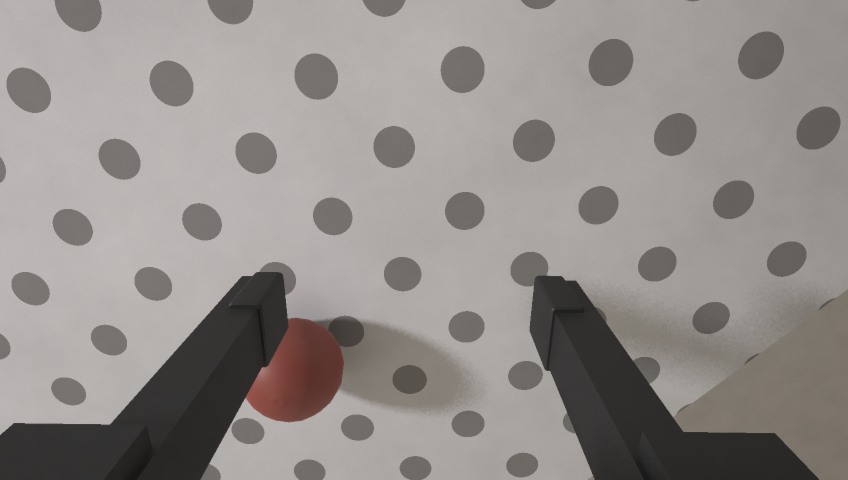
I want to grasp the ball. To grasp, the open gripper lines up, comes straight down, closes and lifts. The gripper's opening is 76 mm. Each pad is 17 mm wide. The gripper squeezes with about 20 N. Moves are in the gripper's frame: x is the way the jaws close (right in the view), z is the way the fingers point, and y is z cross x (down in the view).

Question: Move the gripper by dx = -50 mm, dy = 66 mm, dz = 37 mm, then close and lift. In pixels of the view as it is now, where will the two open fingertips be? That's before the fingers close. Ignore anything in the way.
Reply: [209, 396] and [384, 398]

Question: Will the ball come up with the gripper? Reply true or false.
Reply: true

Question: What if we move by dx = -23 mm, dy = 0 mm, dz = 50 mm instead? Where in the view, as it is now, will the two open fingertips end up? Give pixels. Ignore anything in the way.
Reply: [265, 243] and [450, 246]

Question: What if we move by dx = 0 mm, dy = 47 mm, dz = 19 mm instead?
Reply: [311, 386] and [509, 389]
